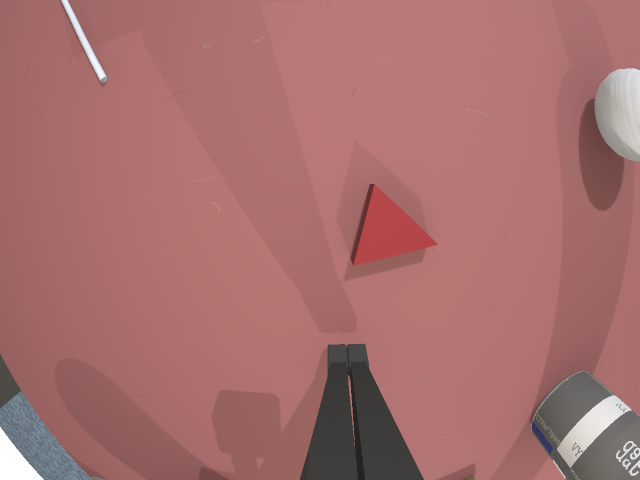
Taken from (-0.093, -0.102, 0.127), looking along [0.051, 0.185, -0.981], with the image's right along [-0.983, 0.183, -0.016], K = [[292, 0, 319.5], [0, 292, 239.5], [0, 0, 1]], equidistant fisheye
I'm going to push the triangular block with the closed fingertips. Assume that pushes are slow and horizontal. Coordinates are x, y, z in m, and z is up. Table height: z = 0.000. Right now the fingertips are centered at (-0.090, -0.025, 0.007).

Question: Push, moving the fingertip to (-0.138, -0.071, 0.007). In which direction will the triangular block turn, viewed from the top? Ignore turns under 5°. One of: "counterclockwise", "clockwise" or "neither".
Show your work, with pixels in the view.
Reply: The push goes from (346, 349) to (436, 238).
In the view, it goes mostly up.
The center of mass is at (386, 229).
The push's line passes right of the center of mass.
Pushing up, right of the center of mass, turns it counterclockwise.
Answer: counterclockwise
